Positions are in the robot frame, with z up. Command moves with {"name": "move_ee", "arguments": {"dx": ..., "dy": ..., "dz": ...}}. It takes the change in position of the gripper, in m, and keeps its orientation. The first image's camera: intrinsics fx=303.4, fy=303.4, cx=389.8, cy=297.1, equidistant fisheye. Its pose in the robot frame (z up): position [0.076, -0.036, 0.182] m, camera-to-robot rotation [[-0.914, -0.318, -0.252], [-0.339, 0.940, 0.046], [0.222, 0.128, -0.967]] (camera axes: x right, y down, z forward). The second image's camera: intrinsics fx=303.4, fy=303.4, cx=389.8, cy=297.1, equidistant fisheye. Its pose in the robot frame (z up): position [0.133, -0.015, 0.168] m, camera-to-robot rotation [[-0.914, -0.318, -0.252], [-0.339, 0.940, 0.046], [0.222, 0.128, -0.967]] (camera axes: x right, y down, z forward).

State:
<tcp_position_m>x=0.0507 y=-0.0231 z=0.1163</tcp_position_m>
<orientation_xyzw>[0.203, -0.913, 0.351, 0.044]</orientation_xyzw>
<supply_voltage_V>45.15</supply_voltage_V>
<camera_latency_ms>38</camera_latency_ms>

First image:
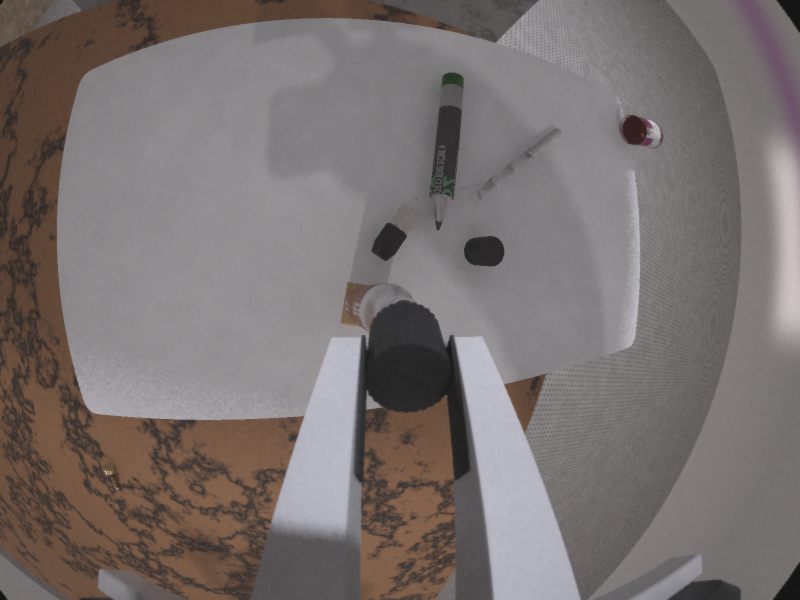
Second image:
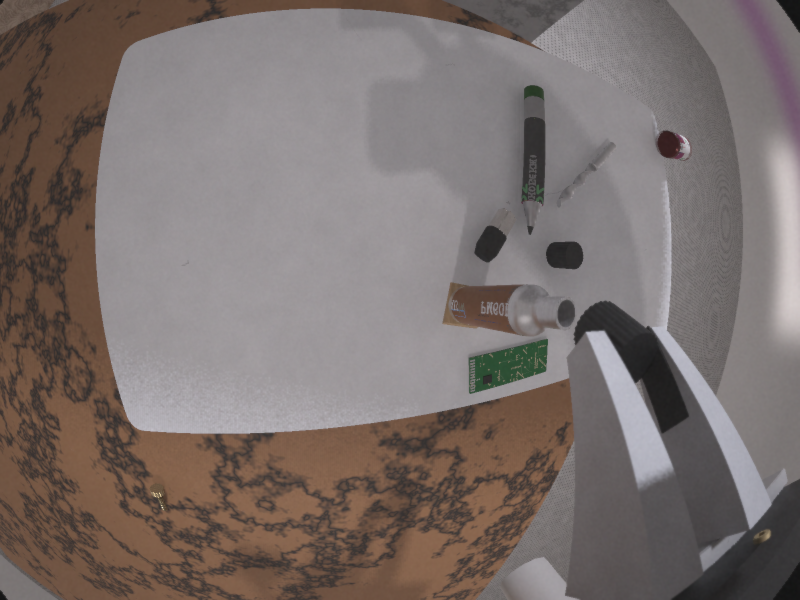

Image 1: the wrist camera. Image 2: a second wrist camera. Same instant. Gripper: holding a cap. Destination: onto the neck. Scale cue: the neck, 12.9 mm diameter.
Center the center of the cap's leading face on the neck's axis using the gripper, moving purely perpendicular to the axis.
{"name": "move_ee", "arguments": {"dx": -0.0042, "dy": -0.0048, "dz": -0.0005}}
